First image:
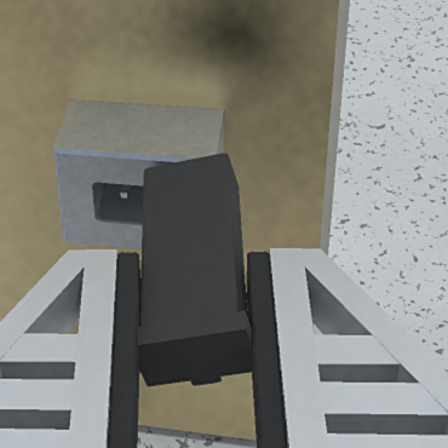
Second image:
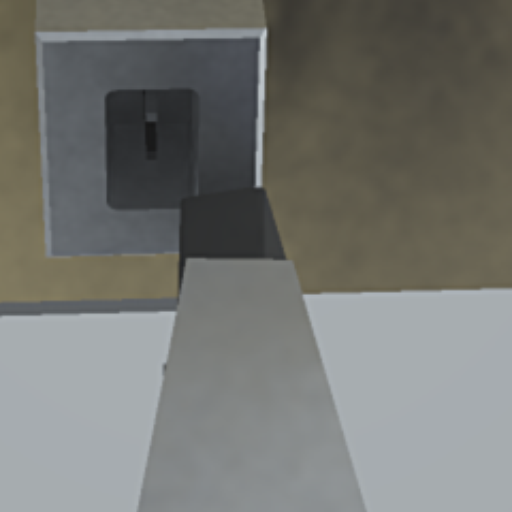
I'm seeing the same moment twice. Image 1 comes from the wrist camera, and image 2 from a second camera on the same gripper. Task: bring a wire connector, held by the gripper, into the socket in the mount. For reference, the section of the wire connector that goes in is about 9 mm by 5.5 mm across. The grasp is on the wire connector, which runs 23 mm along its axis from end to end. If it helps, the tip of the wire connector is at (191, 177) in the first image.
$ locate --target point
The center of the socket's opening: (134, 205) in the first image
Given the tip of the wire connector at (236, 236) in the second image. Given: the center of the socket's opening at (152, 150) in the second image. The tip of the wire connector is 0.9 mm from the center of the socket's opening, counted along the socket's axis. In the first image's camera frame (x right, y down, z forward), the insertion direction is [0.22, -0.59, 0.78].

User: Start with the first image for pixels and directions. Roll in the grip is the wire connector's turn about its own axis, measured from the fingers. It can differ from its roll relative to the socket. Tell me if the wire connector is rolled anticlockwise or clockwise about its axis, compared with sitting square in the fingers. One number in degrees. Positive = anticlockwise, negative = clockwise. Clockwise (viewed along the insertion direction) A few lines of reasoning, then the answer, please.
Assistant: Across its tip, its midline runs from (149, 185) to (233, 169)
Square in the fingers, that would run from (148, 177) to (234, 176)
So it's rolled about 14° anticlockwise
So: 14

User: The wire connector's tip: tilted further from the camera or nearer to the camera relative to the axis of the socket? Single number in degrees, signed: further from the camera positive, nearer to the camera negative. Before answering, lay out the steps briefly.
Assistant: Tip at (191, 177)
20 mm back along its center line: (194, 328)
If it were straight, that would be at (163, 318)
The difference has a component of 4.8 px further from the camera
At about 7.48 px/mm, that's 4.8 / 7.48 = 0.6 mm
Its rear end leans asin(0.6 / 20) = 2° that way, so its tip points nearer to the camera
So: -2

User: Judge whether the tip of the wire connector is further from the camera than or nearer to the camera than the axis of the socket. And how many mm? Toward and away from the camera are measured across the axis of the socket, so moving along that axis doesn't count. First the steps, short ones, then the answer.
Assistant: The first image: tip at (191, 177), socket at (134, 205)
The second image: tip at (236, 236), socket at (152, 150)
Let g be the gap along the axis, d the offset away from the first image's camera, and s the offset to the right in the first image
s ≈ 5.2 mm
In the first image it looks -4.3 mm out along the axis: 0.68 g + 0.74 d - 0.02 s = -4.3
In the second image it looks 5.2 mm across the axis (right is positive): -0.97 d - 0.22 s = 5.2
Solving: g = 0.9 mm, d = -6.5 mm
So: Nearer, 6.5 mm

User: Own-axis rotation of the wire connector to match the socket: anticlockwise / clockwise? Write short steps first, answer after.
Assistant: Across its tip, its midline runs from (149, 185) to (233, 169)
Matched to the socket, that would run from (148, 177) to (234, 176)
So it's rolled about 14° anticlockwise
So: Clockwise

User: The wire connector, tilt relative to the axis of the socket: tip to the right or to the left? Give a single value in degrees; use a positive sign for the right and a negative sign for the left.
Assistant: -8

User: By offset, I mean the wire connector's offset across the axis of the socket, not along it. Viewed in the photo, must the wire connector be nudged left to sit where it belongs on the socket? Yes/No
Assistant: Yes

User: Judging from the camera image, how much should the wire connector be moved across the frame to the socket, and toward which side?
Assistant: 5.2 mm toward the left
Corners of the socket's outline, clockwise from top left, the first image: (91, 181), (176, 188), (177, 228), (94, 221)
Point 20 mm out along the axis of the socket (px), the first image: (100, 343)
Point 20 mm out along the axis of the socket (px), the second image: (162, 370)
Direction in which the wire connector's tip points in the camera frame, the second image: [0.00, -0.68, 0.73]
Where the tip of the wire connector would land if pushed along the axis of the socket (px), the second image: (235, 228)
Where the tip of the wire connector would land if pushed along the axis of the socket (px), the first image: (192, 172)
